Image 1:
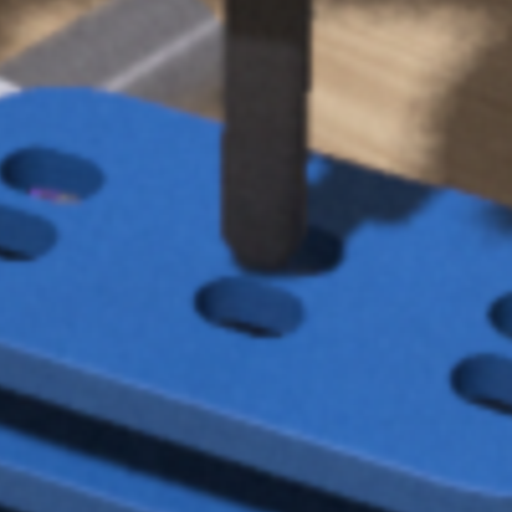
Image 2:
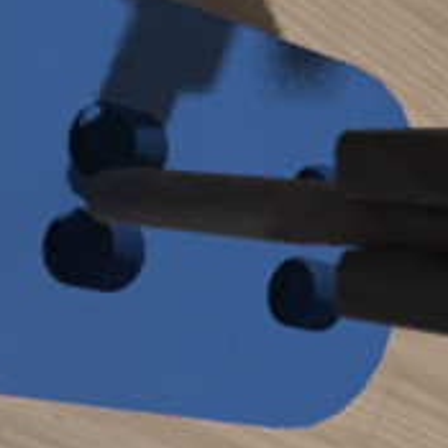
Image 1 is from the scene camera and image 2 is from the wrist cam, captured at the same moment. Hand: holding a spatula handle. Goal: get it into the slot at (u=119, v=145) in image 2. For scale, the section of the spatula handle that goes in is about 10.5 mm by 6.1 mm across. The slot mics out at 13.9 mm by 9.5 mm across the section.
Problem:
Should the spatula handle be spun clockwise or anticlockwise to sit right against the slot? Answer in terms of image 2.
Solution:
clockwise

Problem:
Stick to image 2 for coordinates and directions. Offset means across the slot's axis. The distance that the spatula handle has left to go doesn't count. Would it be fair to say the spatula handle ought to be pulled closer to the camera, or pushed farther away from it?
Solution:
pushed

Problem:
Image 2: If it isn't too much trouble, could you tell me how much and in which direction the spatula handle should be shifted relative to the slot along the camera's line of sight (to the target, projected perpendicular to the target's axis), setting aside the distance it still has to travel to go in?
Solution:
2.2 mm away from the camera

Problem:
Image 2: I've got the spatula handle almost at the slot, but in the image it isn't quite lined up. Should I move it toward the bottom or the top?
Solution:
top
